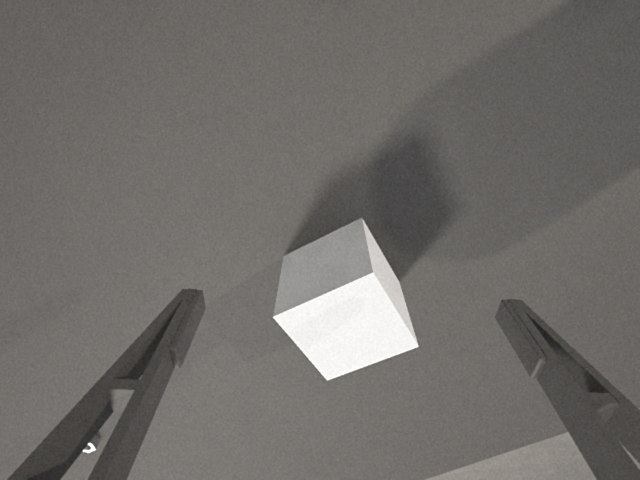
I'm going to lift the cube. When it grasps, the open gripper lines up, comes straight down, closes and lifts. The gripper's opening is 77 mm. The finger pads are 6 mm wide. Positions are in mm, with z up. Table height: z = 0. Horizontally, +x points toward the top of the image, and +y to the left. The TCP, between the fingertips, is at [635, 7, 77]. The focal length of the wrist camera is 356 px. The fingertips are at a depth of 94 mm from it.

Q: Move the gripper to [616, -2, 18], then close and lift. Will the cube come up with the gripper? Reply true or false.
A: false

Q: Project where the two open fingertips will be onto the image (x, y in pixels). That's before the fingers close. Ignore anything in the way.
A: [270, 244] and [449, 250]
